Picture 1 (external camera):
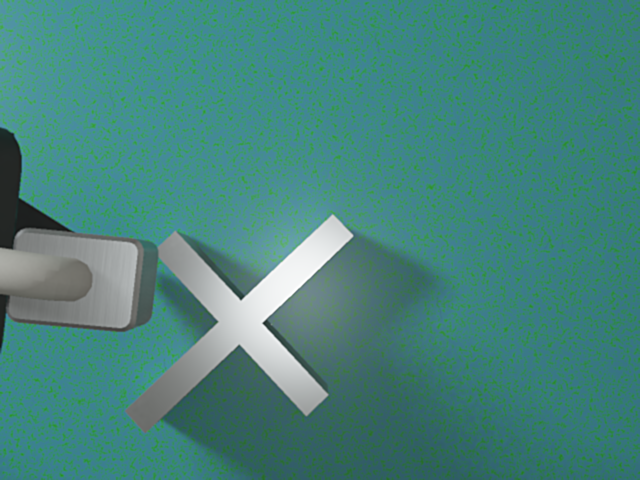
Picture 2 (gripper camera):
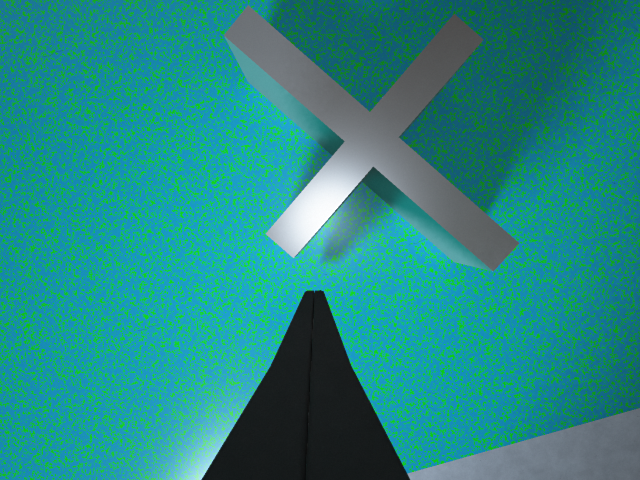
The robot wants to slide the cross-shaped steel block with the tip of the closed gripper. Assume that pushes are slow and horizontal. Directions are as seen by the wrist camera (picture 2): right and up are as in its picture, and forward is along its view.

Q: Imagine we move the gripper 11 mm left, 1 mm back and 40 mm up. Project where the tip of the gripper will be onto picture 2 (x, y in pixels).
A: (292, 215)

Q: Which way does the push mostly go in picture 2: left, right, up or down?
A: up

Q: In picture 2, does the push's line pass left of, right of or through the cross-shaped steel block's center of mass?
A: Left of it

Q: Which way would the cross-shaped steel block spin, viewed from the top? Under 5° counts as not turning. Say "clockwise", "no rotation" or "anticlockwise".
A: clockwise

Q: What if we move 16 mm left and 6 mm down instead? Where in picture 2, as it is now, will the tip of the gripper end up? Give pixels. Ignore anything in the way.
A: (282, 305)

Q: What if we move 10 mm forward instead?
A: (314, 289)
